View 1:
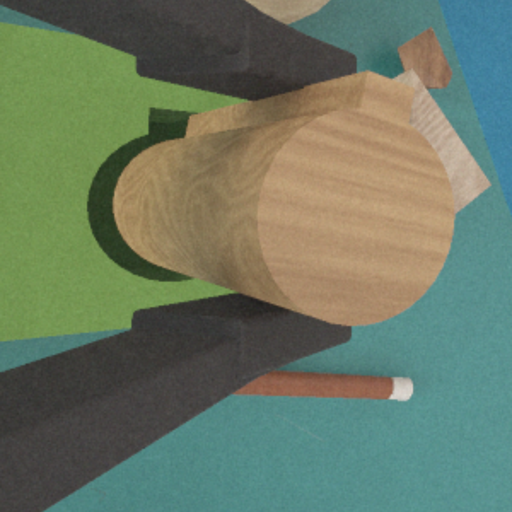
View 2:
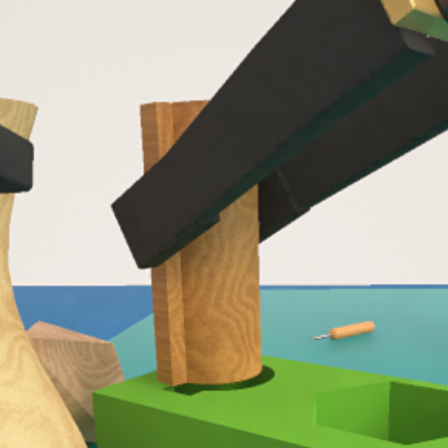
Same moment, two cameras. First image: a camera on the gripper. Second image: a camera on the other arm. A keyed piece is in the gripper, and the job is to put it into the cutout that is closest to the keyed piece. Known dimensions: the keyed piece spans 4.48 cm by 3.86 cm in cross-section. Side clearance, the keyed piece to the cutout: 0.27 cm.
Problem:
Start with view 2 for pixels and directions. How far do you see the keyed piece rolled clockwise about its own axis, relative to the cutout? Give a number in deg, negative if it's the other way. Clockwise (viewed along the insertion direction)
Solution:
9.9
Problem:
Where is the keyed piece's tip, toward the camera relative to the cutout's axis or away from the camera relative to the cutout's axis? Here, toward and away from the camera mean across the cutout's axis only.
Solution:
away
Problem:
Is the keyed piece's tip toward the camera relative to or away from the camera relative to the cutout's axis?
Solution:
away
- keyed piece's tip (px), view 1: [190, 204]
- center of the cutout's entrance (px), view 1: [177, 206]
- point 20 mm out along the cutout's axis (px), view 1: [199, 208]
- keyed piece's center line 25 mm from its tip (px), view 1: [219, 206]
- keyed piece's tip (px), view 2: [215, 370]
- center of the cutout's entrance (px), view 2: [221, 374]
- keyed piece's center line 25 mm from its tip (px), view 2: [212, 310]
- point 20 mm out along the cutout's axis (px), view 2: [219, 327]
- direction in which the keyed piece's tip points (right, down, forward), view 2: [0.04, 0.96, 0.27]
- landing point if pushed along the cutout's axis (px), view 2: [215, 374]
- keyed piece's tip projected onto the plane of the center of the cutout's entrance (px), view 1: [188, 204]
